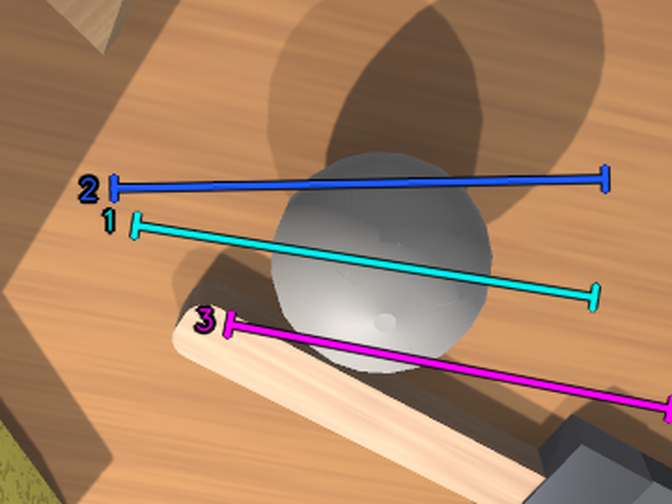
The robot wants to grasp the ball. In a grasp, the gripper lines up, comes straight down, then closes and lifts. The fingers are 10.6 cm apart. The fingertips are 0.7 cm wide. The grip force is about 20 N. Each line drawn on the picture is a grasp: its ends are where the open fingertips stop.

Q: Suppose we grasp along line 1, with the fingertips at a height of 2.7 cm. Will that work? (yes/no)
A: yes
